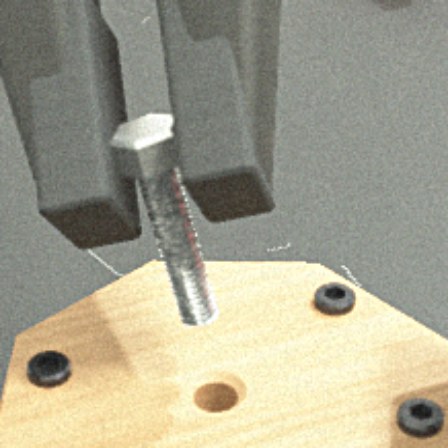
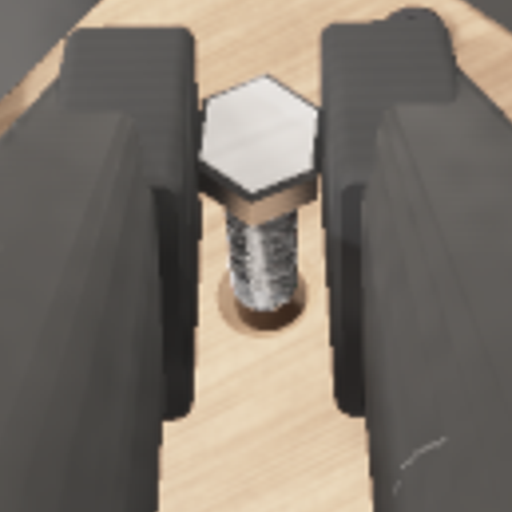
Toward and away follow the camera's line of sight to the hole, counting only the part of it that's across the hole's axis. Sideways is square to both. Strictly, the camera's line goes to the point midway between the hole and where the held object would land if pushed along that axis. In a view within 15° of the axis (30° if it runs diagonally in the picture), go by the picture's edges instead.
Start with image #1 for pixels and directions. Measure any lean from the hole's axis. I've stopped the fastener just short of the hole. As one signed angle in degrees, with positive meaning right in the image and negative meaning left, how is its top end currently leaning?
-13.5°

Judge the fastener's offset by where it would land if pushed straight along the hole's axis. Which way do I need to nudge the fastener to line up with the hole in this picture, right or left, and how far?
Right, 1.8 mm

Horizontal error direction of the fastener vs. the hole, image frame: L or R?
L

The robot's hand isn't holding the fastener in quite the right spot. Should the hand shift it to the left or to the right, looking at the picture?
It should shift it to the right.

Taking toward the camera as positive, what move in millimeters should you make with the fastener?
3.8 mm

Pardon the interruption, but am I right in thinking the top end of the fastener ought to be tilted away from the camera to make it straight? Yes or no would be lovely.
No

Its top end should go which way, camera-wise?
Toward the camera.
